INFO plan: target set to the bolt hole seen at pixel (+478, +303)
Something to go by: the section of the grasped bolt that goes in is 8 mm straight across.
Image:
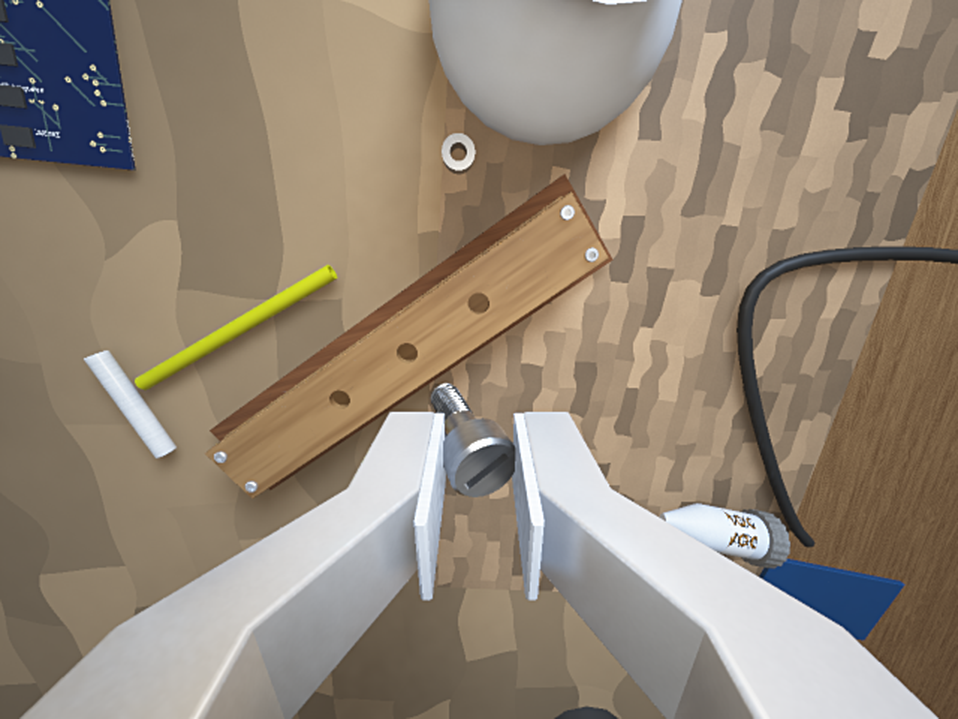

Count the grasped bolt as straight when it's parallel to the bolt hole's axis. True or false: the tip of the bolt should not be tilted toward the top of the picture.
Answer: True
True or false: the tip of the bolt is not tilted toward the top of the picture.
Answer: False
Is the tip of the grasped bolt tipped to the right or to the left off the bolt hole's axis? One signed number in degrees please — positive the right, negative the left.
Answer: -19
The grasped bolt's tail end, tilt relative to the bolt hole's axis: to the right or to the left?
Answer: Right
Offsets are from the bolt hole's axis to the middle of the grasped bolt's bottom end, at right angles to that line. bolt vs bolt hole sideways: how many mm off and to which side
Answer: 11.6 mm, left
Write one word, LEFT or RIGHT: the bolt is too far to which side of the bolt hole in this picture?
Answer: LEFT
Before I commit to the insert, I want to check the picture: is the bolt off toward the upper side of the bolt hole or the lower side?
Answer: It's off toward the lower side in the picture.
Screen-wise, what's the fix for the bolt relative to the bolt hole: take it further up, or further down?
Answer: Take it further up on the screen.
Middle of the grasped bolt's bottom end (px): (444, 395)
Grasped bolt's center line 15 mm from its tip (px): (462, 428)
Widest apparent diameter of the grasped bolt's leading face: 29 px
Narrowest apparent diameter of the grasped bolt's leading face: 23 px
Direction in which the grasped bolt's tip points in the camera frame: [-0.36, -0.43, 0.83]
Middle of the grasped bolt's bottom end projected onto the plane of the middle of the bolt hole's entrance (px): (451, 336)
